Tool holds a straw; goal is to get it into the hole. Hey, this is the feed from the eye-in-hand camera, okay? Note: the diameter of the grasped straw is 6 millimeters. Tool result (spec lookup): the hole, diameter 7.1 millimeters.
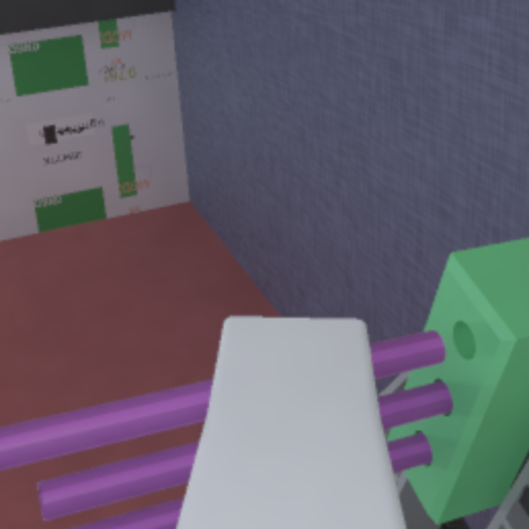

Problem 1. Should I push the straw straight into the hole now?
Yes. It's lined up and straight, so guide it straight in.
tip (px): (436, 346)
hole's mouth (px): (464, 340)
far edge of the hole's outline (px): (454, 342)
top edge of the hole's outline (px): (458, 320)
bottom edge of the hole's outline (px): (469, 359)
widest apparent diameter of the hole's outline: 40 px
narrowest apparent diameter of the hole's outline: 20 px
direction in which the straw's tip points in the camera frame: [0.92, -0.11, 0.37]
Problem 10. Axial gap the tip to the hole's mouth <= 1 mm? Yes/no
no
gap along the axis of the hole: 5.9 mm
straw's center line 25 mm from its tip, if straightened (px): (309, 376)
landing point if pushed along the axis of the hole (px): (464, 340)
